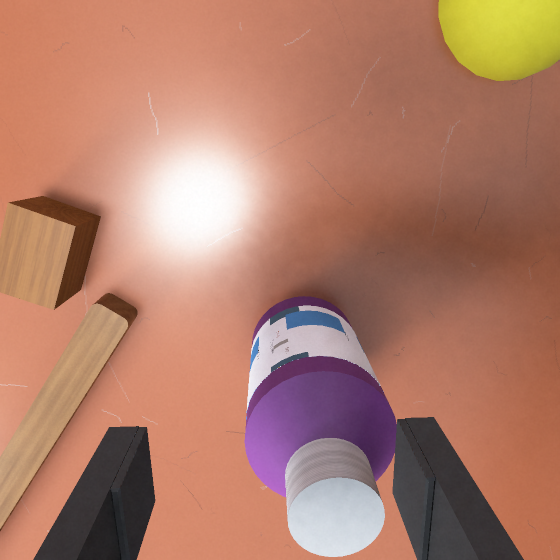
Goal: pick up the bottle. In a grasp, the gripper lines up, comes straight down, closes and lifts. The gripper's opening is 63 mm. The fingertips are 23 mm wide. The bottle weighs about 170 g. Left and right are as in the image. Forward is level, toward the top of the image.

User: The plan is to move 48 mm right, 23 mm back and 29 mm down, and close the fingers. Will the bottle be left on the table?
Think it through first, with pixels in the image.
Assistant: Open fingertips: (322, 461) and (505, 455)
Their height above the table: 95 mm
Way in: a finger hits the bottle at (330, 485).
Answer: Yes

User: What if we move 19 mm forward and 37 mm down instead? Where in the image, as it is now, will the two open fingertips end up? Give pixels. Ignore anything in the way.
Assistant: (175, 337) and (367, 332)

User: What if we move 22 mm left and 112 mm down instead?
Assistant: (162, 313) and (288, 310)
